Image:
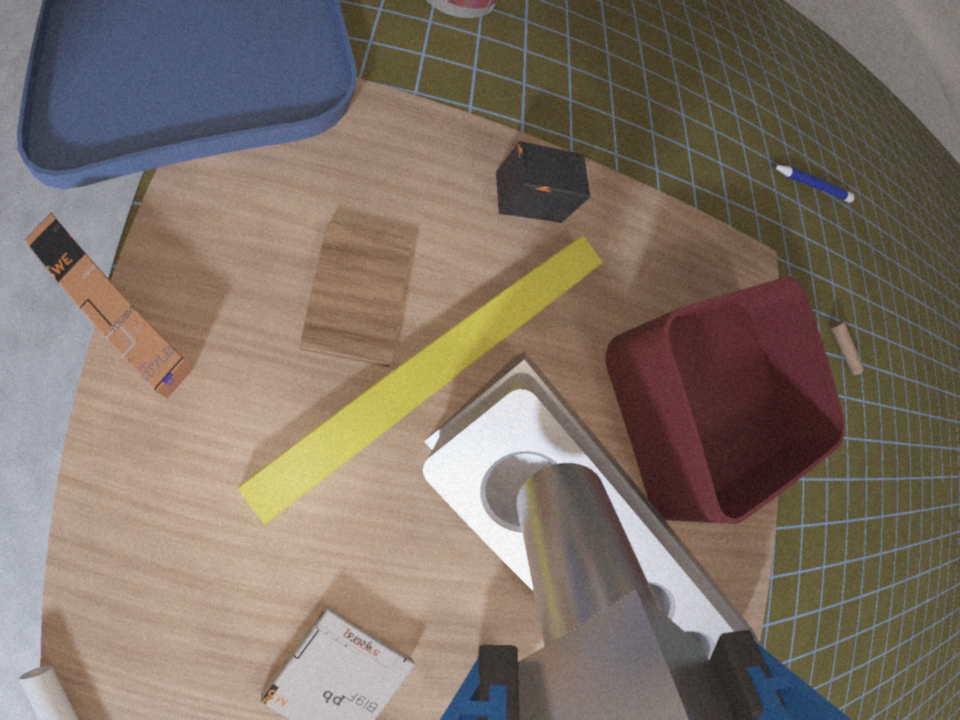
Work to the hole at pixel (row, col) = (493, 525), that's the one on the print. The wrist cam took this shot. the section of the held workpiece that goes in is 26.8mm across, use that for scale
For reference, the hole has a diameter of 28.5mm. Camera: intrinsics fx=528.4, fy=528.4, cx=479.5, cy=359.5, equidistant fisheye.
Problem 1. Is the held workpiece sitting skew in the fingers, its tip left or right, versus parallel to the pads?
left
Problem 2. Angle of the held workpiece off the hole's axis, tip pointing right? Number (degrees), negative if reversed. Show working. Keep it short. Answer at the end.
Tip at (560, 498)
50 mm back along its center line: (600, 621)
If it were straight, that would be at (573, 593)
The difference has a component of 28.1 px right
At about 4.56 px/mm, that's 28.1 / 4.56 = 6.2 mm
Its back end leans asin(6.2 / 50) = 7° that way, so its tip points left
=> -7
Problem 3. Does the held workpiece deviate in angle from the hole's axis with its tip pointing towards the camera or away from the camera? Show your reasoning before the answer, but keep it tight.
Tip at (560, 498)
50 mm back along its center line: (600, 621)
If it were straight, that would be at (573, 593)
The difference has a component of 33.6 px away from the camera
At about 3.54 px/mm, that's 33.6 / 3.54 = 9.5 mm
Its back end leans asin(9.5 / 50) = 11° that way, so its tip points towards the camera
=> towards
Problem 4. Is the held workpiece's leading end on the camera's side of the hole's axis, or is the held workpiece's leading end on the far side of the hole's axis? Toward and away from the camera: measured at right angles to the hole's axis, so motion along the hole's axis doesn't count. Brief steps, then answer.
Tip at (560, 498), hole at (525, 493)
Gap along the axis ≈ 26.4 mm
Pushed straight in, it lands at (556, 466)
Its miss has a component of 25.0 px towards the camera
Scale that way ≈ 2.62 px/mm
Offset = 25.0 / 2.62 = 9.5 mm
=> camera's side
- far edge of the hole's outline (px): (527, 528)
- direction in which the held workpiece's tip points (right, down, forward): [-0.06, -0.34, 0.94]
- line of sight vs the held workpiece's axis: 37 deg
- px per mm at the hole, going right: 2.8
